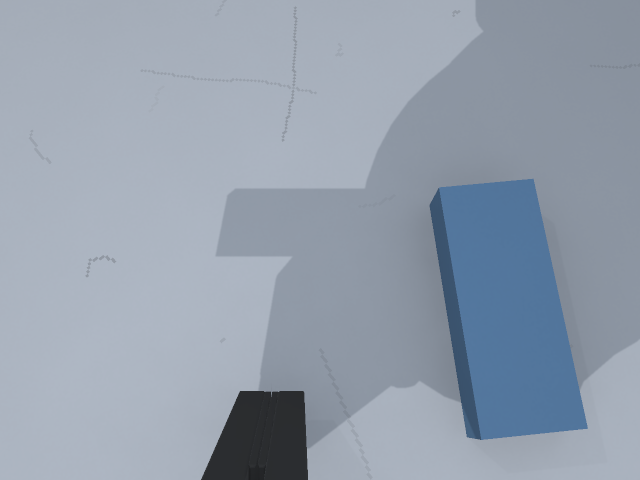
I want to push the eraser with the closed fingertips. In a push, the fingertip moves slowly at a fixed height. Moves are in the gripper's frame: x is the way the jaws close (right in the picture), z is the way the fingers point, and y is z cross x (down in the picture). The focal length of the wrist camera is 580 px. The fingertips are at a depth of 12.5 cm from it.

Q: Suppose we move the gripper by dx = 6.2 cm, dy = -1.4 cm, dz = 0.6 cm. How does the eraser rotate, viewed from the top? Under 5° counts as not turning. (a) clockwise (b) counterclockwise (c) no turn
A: b
